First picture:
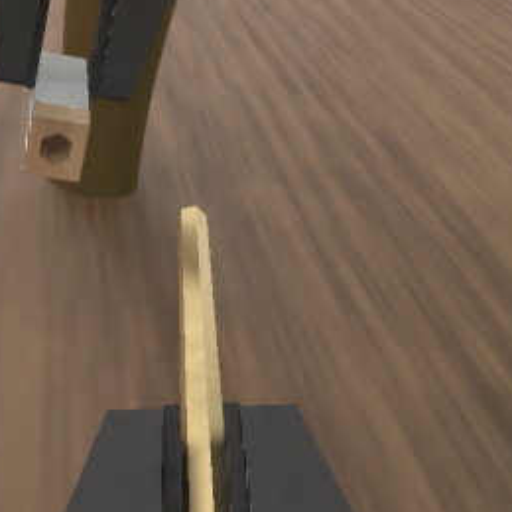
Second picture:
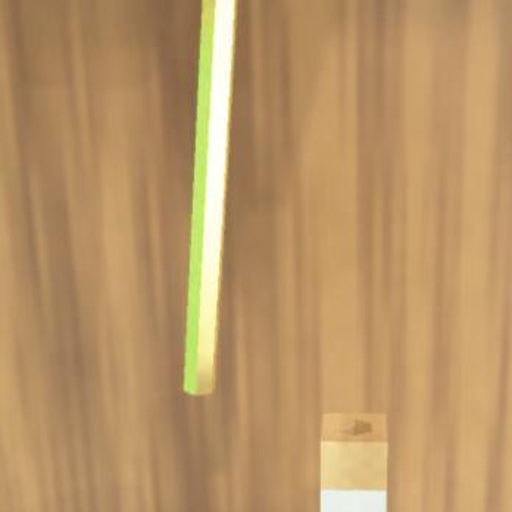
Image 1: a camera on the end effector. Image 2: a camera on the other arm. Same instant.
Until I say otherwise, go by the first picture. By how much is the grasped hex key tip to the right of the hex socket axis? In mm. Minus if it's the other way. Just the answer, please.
13.3
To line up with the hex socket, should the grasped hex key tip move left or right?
Left
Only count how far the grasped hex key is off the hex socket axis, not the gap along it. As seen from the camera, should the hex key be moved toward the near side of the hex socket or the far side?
near
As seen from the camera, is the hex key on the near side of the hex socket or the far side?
far
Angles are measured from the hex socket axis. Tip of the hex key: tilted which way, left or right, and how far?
5° to the right
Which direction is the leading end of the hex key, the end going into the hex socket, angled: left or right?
right
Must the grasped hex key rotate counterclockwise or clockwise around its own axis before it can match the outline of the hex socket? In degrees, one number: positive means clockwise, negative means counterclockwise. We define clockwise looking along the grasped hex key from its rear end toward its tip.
-2
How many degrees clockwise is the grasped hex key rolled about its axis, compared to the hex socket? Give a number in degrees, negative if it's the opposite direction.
2
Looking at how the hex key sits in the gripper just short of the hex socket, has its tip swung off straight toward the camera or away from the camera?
Its tip has swung 2° away from the camera.
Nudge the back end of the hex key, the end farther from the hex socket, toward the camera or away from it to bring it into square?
Away from it
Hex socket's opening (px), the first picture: (56, 149)
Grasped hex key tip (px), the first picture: (192, 218)
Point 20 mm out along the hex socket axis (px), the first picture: (53, 233)
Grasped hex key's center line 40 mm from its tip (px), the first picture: (203, 449)
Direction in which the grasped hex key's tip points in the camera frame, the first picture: [0.02, -0.28, 0.96]
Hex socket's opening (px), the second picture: (354, 427)
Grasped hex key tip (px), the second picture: (199, 390)
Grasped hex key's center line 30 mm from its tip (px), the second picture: (215, 79)
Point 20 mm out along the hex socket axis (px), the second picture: (356, 215)
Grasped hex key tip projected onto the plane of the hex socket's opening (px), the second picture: (200, 405)
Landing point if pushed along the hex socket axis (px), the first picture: (190, 212)
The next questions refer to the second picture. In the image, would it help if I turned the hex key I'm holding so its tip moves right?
Yes
